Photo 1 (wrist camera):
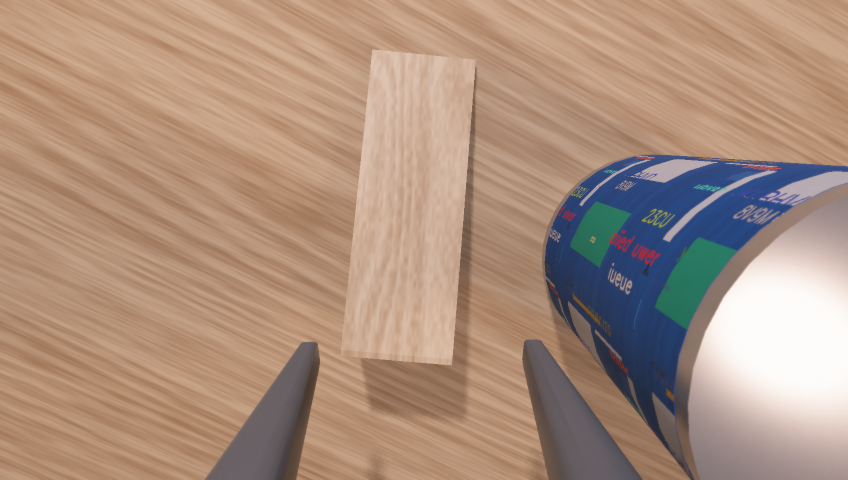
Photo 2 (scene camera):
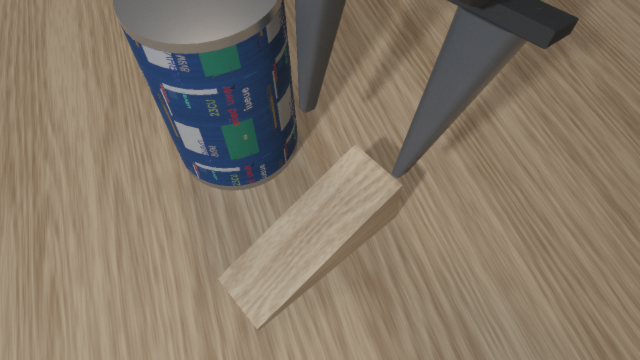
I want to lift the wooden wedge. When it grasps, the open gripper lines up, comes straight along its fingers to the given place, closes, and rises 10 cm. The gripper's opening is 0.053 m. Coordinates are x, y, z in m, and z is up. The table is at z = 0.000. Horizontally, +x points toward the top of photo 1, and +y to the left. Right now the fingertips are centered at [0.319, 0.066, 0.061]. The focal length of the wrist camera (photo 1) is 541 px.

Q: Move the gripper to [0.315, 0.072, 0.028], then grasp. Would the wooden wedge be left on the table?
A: No

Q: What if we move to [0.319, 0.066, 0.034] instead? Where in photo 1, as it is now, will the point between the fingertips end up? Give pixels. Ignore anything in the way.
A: [420, 317]

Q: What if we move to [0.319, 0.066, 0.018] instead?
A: [420, 303]

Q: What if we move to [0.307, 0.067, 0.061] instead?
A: [417, 394]

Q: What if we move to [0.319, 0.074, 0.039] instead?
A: [396, 324]

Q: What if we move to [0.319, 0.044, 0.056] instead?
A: [503, 344]

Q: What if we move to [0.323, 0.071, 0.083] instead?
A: [398, 374]

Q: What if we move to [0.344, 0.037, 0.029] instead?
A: [517, 236]
